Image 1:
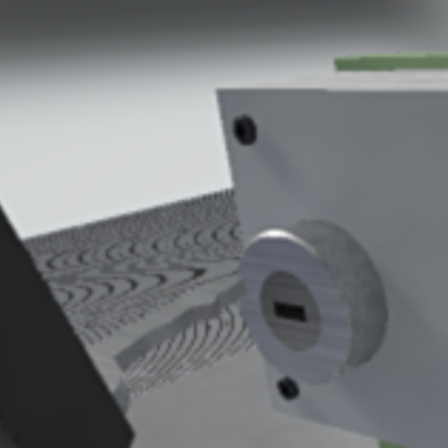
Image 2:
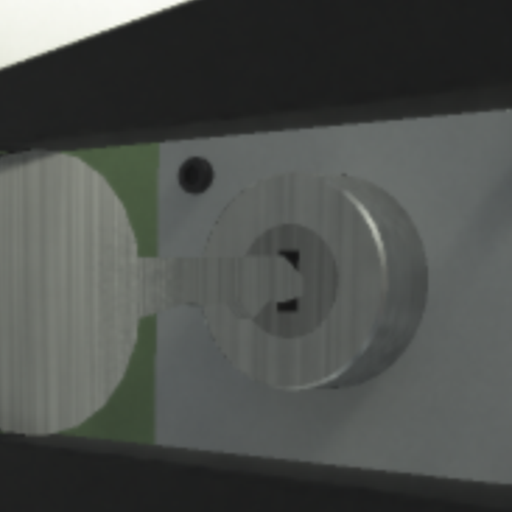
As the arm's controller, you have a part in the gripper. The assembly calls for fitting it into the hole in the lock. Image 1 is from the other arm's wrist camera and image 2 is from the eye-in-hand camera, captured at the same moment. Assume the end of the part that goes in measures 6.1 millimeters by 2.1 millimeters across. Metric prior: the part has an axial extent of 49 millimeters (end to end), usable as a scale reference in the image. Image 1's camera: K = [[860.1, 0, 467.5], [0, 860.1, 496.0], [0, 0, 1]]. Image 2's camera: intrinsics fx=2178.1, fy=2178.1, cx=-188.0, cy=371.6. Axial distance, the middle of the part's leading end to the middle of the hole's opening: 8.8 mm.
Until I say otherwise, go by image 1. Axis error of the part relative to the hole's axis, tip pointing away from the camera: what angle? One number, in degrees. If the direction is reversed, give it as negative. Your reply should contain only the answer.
-1
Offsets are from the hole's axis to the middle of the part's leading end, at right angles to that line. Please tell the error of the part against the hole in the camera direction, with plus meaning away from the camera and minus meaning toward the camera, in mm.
-2.8 mm
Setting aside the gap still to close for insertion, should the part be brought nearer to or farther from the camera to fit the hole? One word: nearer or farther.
farther
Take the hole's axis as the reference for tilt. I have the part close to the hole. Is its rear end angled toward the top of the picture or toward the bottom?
Bottom
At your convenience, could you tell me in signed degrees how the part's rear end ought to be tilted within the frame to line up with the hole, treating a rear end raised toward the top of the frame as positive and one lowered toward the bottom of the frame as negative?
+7°
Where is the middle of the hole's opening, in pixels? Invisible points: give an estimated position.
x=290, y=311
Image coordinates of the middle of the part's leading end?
x=240, y=285
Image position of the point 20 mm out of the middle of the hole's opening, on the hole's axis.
x=182, y=355
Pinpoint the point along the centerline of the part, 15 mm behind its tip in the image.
x=156, y=331
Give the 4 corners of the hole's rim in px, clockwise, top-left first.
x=272, y=300, x=304, y=306, x=307, y=323, x=275, y=317
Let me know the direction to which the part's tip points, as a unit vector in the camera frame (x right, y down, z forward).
[0.53, -0.55, 0.65]
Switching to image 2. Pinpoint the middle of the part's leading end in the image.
x=294, y=286
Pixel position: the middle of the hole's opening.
x=288, y=281
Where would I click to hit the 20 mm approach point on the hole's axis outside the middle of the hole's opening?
x=176, y=279
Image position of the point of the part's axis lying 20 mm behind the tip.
x=157, y=289
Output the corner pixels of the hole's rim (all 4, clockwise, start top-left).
x=278, y=250, x=299, y=250, x=298, y=312, x=277, y=311
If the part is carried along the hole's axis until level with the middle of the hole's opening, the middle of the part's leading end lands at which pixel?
x=341, y=287
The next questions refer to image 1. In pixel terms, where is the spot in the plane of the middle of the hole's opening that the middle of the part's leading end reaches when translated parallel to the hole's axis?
x=286, y=268
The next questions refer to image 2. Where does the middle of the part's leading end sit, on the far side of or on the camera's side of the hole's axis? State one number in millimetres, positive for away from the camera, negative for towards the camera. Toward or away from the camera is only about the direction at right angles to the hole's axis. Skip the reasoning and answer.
-6.4
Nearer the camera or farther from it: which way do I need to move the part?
Farther from it.
